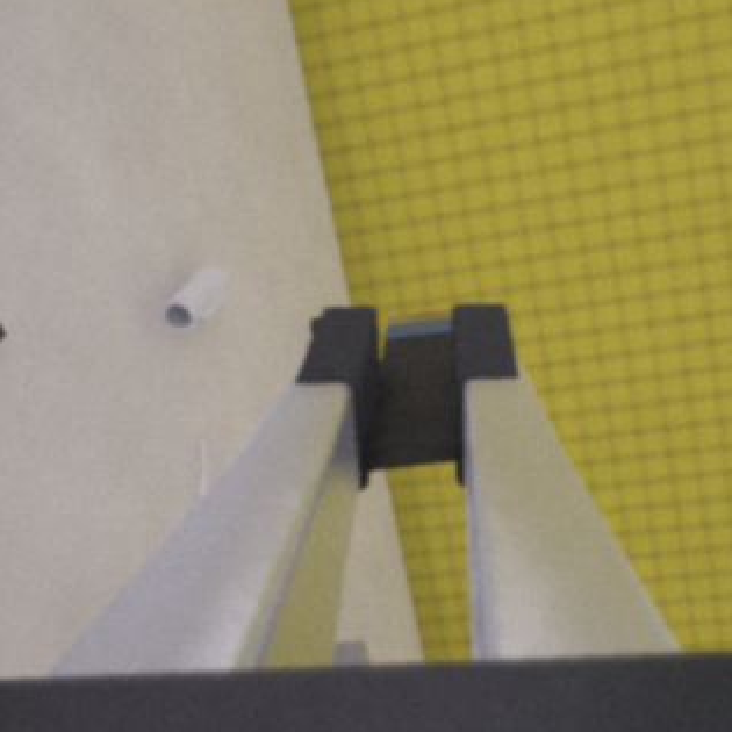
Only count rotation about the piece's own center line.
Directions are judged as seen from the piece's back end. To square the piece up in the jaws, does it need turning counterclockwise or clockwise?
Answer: clockwise
